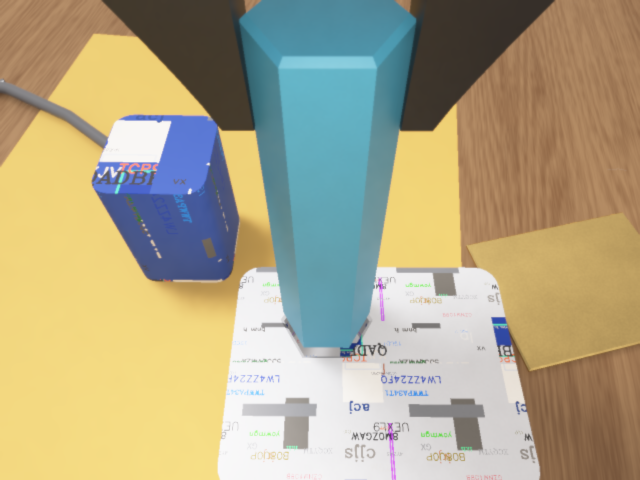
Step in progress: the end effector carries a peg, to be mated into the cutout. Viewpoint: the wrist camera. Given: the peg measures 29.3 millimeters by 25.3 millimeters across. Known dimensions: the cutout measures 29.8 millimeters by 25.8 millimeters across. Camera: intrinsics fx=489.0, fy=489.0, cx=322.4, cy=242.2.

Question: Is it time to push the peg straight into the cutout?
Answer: Yes. It's lined up and straight, so push it straight in.
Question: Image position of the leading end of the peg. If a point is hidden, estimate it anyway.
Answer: (326, 313)
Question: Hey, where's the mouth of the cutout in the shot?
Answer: (326, 319)
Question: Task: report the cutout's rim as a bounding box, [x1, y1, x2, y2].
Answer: [286, 287, 367, 355]
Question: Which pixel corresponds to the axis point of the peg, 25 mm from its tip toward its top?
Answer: (326, 275)
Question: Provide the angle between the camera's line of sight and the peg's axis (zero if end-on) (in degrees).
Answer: 27
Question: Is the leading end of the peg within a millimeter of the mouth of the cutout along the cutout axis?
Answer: no
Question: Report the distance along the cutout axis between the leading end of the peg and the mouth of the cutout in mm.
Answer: 4.4 mm
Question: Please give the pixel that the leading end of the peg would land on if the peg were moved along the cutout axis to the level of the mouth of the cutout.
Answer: (326, 319)
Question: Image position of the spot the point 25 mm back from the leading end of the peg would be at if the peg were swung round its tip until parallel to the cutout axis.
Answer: (326, 275)
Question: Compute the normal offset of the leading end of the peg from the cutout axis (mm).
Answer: 0.1
